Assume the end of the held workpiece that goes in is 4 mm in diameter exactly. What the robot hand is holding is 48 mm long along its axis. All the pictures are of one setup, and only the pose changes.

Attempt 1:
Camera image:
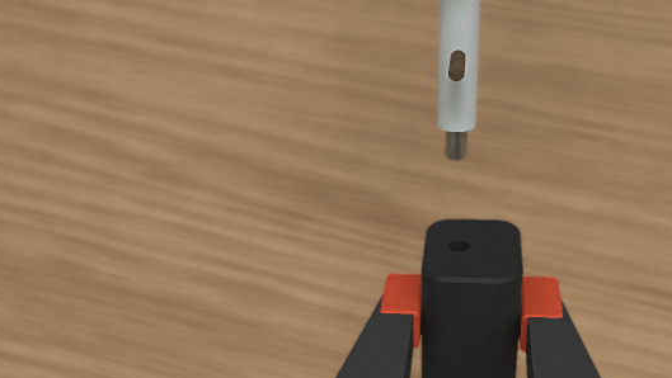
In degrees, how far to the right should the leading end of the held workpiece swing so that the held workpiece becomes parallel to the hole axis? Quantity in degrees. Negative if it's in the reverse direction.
0.3
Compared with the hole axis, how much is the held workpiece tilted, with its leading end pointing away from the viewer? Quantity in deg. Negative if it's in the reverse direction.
0.5

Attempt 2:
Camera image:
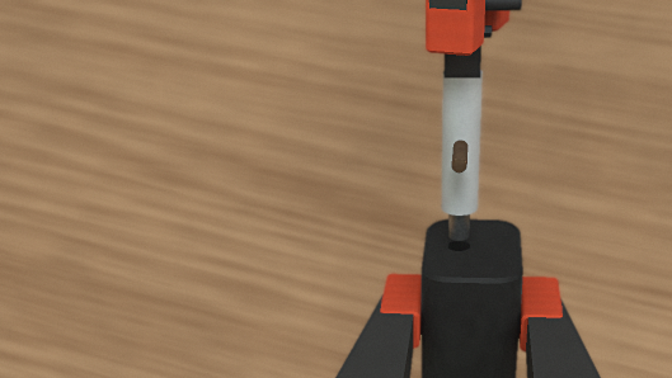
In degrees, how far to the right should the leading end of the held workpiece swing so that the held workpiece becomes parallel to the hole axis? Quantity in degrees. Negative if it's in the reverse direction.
0.0
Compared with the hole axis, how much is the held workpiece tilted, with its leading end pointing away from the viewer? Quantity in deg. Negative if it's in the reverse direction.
0.0

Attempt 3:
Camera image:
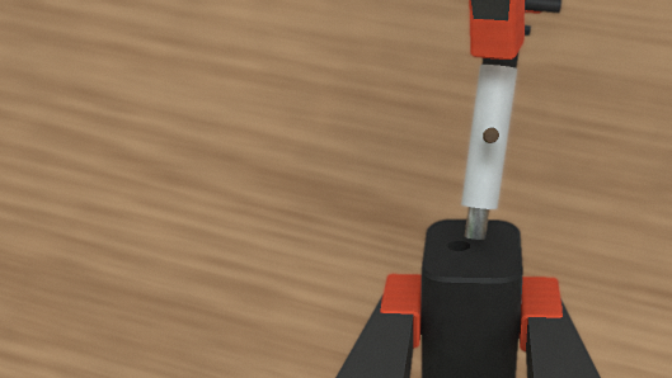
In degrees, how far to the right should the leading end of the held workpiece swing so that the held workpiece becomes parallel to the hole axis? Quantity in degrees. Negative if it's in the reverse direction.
6.2
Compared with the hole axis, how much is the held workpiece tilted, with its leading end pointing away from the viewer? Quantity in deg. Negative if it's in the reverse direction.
-20.1

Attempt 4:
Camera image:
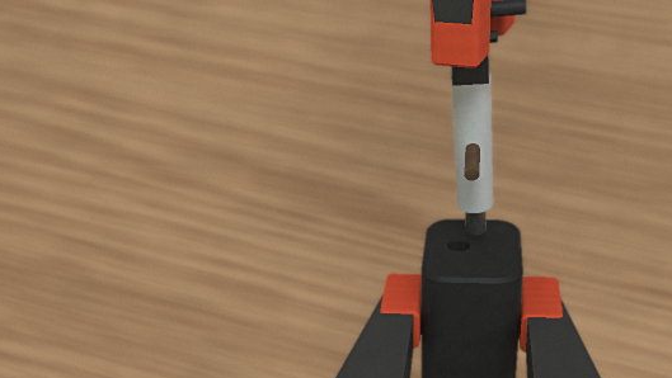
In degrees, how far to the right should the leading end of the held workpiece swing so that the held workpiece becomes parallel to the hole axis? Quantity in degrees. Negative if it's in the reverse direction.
-3.4
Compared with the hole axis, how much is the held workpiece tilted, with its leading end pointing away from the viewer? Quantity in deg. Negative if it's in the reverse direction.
7.1

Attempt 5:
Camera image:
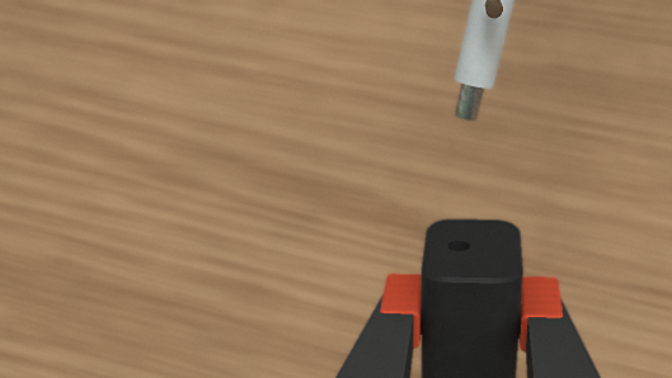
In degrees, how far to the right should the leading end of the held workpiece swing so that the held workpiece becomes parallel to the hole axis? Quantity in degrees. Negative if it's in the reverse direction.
12.1
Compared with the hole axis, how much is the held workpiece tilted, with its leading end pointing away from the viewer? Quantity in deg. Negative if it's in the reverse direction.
-8.3

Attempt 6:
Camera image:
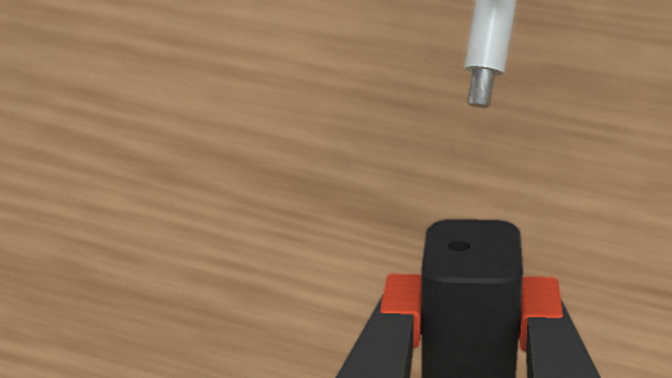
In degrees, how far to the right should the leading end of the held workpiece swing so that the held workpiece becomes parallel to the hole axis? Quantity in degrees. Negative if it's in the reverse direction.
8.1
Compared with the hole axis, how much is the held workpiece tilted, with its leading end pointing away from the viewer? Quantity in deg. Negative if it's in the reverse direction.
-27.6

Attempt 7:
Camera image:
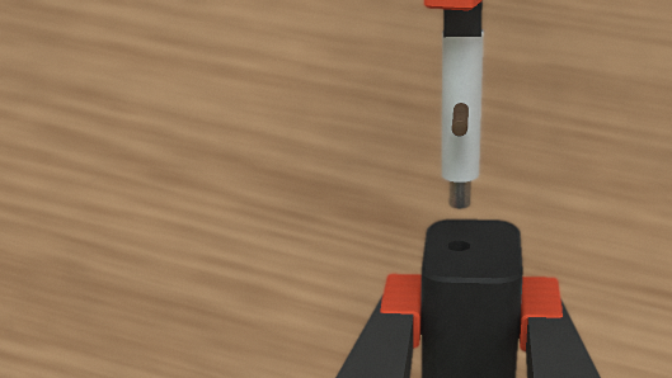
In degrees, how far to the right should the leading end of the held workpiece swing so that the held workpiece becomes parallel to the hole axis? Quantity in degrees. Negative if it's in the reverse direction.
-0.3
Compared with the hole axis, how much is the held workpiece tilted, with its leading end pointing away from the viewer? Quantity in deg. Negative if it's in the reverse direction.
1.0

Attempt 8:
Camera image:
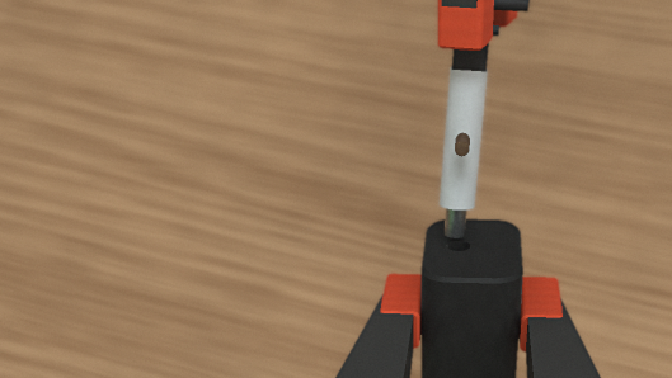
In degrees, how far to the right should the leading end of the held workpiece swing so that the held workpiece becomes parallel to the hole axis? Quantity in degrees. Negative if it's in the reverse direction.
3.8
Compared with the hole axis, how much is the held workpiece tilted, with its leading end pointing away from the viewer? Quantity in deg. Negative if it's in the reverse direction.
-10.0
